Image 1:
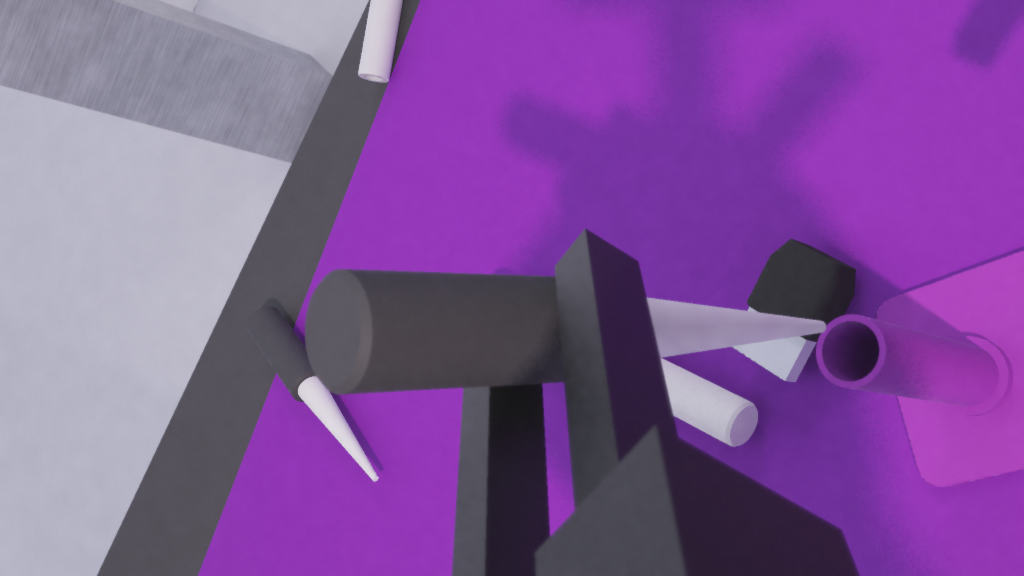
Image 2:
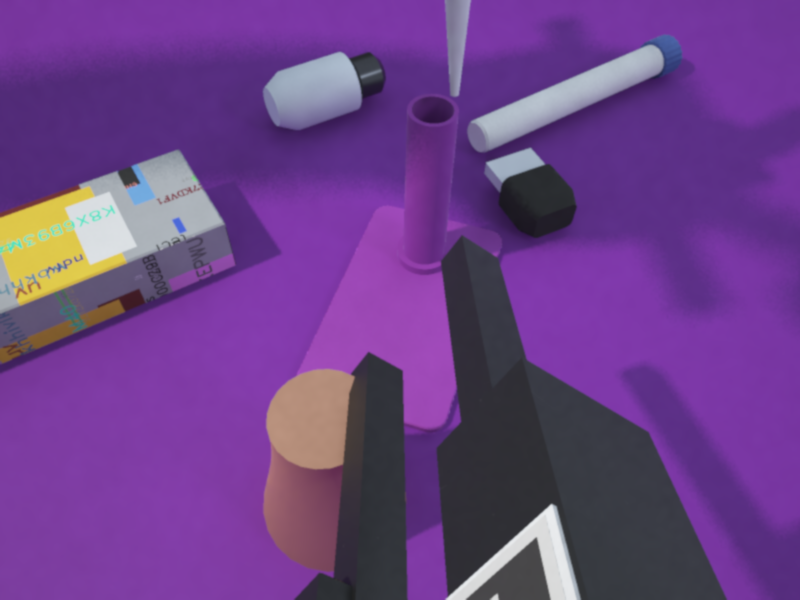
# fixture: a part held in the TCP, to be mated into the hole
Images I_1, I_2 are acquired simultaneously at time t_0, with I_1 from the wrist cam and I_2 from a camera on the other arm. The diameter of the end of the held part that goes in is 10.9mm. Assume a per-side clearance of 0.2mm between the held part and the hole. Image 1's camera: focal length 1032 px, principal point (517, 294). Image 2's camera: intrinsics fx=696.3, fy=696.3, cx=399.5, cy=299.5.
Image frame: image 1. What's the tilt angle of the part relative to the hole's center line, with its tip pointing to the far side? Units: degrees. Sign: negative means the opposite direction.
-4
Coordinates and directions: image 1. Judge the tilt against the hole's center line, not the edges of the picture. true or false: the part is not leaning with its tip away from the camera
true
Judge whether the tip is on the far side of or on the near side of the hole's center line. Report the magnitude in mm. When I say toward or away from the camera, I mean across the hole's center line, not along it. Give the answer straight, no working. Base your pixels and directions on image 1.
far side, 4 mm
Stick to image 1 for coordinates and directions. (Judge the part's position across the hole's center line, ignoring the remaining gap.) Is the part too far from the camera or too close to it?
Too far from the camera, by 4 mm.
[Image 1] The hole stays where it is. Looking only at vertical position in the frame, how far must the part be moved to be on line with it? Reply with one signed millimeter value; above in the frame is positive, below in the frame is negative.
-3 mm
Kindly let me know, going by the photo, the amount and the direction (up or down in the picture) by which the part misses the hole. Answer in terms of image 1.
Up, 3 mm
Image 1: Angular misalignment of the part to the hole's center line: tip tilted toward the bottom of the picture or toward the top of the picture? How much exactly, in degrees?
up, 8°
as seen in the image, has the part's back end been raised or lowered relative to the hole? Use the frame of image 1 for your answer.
it's been lowered.
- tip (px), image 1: (821, 326)
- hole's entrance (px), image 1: (850, 351)
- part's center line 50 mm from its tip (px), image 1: (634, 328)
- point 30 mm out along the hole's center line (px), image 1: (765, 333)
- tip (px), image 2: (454, 94)
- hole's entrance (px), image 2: (433, 109)
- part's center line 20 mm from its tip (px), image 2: (457, 18)
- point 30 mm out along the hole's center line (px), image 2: (439, 3)
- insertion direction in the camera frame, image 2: [-0.02, 0.60, 0.80]
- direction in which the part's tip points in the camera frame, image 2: [0.02, 0.71, 0.70]
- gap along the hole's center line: 5 mm
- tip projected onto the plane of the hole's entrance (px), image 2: (453, 108)
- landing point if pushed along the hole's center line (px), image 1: (832, 329)
